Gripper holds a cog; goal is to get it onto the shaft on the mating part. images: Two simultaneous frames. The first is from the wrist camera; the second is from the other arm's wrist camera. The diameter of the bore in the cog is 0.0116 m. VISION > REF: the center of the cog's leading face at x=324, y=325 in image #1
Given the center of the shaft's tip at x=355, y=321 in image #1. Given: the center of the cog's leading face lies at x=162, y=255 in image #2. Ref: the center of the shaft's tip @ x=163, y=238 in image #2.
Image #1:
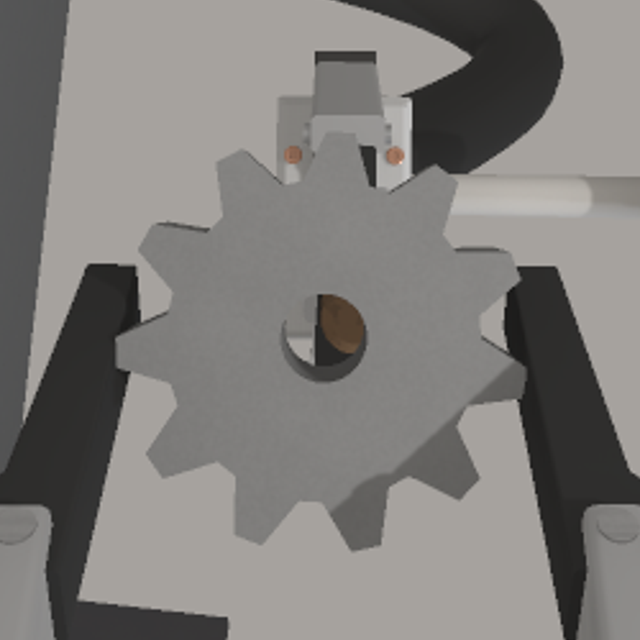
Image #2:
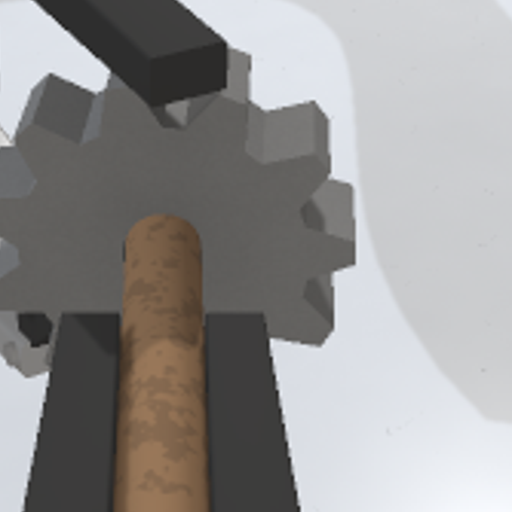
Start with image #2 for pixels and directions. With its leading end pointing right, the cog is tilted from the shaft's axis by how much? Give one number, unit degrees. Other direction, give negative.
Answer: -5

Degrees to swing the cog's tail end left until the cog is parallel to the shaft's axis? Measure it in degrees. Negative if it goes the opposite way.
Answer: +5
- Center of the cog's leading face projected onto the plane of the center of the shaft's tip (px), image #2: x=162, y=265

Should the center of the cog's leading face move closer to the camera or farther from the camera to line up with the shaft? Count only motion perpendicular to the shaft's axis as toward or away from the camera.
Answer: Closer

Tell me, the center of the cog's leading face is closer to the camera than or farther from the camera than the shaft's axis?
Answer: Farther
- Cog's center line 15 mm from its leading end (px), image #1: x=323, y=337
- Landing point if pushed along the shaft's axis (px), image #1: x=324, y=322
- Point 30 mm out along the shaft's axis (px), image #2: x=164, y=133
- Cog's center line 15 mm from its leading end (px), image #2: x=171, y=199
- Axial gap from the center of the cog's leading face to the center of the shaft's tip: 2.7 mm
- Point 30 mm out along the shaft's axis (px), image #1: x=360, y=369
